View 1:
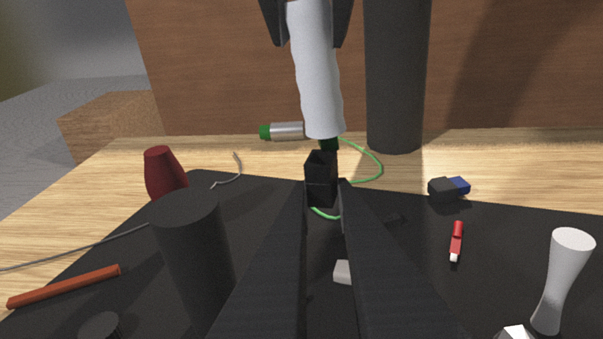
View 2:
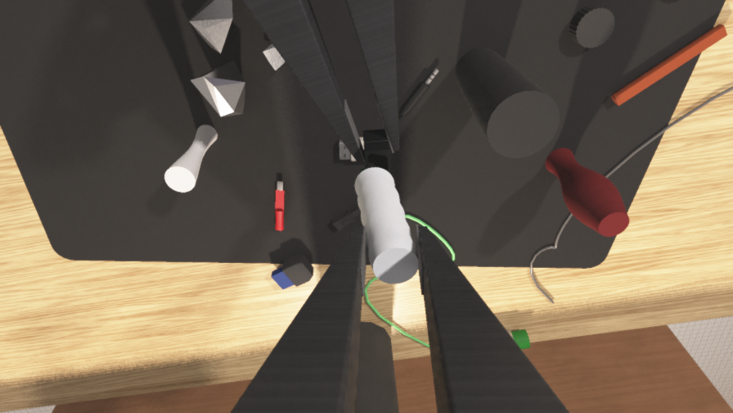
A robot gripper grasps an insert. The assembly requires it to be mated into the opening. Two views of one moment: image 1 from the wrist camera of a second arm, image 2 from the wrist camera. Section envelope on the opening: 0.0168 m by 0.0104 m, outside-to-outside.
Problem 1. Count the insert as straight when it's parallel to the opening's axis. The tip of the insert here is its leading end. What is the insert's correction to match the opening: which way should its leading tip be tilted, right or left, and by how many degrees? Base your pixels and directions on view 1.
Left, 5 degrees
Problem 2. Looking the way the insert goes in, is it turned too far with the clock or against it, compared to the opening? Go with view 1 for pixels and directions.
Against it
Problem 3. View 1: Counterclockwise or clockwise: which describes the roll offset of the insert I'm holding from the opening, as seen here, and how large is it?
Counterclockwise, 23°.
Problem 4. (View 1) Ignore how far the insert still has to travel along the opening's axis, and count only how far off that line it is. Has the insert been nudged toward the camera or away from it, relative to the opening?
Away from it
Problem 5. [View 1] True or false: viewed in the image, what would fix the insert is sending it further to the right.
False
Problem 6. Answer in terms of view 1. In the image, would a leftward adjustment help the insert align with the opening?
Yes
